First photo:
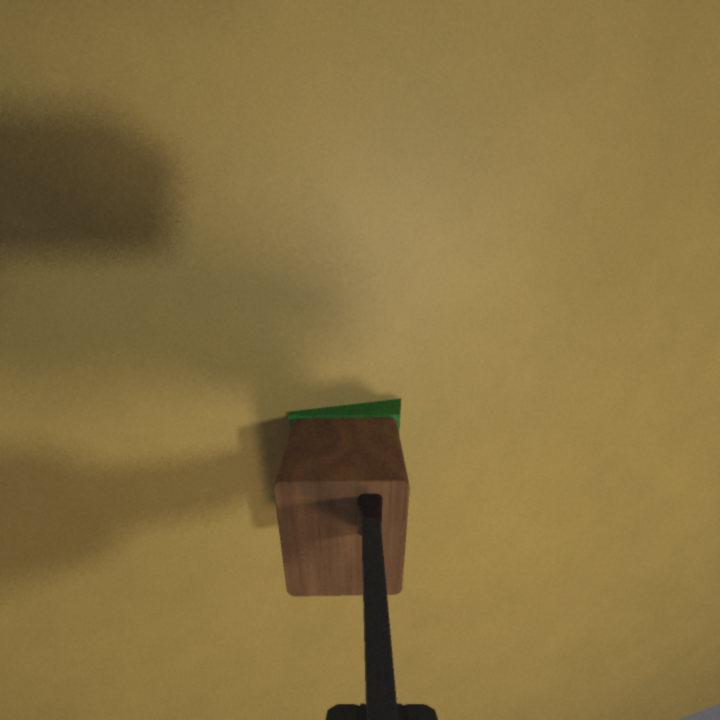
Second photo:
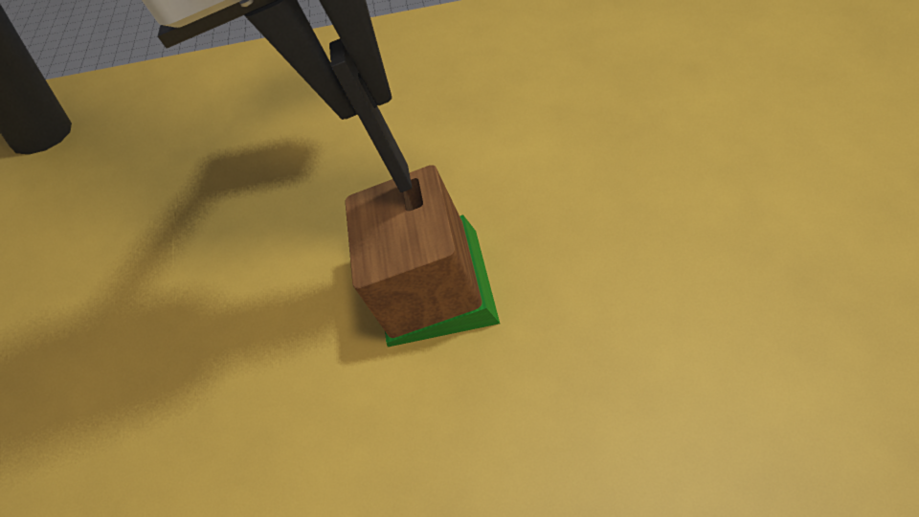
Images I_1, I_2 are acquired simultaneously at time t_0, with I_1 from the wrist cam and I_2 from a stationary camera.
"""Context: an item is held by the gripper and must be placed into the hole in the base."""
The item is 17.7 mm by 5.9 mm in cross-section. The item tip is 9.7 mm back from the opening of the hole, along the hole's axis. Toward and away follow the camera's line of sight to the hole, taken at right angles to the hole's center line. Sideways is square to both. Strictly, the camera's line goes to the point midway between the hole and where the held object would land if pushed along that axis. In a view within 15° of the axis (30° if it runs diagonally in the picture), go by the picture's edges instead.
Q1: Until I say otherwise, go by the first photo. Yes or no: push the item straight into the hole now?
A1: Yes. It's lined up and straight, so push it straight in.
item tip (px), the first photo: (371, 537)
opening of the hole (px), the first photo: (369, 515)
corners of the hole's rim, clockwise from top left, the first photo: (357, 493), (382, 493), (381, 535), (357, 536)
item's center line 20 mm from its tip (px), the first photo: (374, 601)
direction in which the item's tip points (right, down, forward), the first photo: [-0.02, -0.39, 0.92]
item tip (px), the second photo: (404, 178)
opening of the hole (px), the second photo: (412, 194)
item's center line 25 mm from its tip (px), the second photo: (382, 138)
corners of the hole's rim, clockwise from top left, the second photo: (401, 183), (418, 176), (423, 205), (406, 212)
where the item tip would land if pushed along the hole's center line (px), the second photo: (411, 193)
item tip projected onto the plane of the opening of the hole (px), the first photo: (369, 513)
